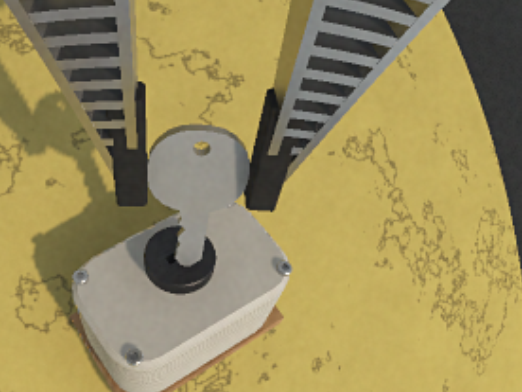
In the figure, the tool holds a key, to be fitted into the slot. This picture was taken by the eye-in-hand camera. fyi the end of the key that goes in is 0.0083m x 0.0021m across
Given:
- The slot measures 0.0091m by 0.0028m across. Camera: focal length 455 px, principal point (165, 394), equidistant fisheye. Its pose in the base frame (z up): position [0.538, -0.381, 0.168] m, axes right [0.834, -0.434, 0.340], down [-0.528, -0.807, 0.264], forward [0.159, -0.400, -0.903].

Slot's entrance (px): (180, 254)
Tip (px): (185, 263)
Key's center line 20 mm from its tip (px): (192, 210)
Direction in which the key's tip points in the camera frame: [-0.06, 0.46, 0.88]
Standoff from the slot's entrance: 0.0014 m
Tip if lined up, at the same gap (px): (180, 251)
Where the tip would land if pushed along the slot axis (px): (185, 265)
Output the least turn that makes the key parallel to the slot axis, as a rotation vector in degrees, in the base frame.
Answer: [10, -7, 5]
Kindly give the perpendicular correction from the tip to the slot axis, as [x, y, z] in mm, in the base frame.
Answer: [1.0, 3.3, -2.3]
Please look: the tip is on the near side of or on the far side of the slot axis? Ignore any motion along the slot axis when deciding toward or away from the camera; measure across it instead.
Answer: Near side
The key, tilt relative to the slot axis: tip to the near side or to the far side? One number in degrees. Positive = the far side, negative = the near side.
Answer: -14
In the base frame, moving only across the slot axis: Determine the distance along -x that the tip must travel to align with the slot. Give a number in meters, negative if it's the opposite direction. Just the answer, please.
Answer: -0.0010
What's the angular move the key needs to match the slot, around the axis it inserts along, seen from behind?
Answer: 34 degrees counterclockwise
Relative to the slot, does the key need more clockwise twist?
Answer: No.
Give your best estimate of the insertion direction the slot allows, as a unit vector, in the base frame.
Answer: [0.00, -0.57, -0.82]
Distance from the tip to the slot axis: 0.0042 m
